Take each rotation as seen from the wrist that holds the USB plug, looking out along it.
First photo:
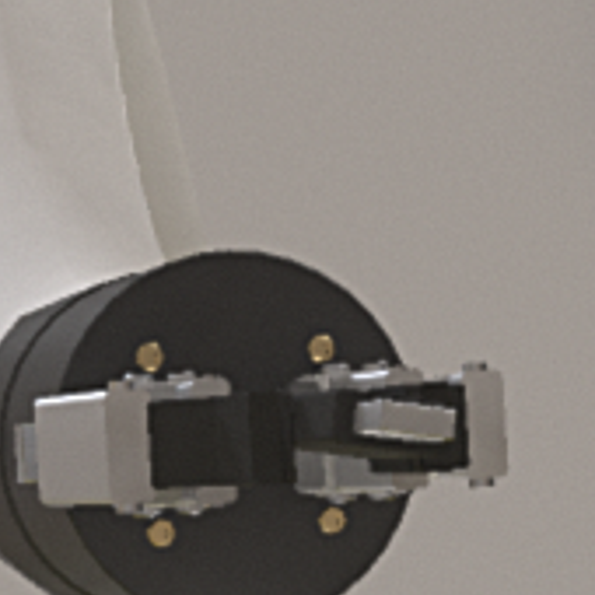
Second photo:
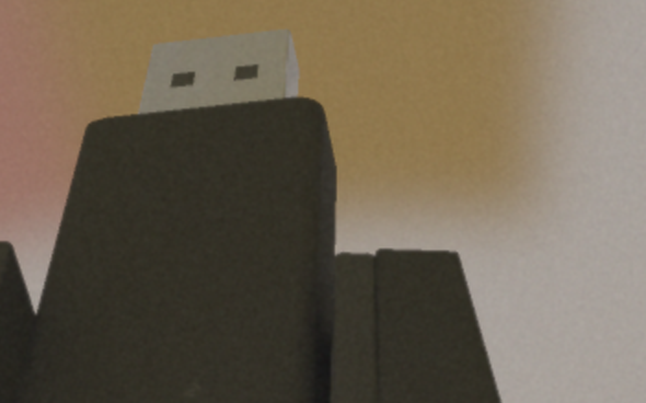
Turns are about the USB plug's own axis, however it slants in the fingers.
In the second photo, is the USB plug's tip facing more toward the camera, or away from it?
Away
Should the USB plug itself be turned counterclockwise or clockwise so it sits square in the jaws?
Clockwise
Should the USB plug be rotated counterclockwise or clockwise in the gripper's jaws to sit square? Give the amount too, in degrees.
Clockwise, 11°
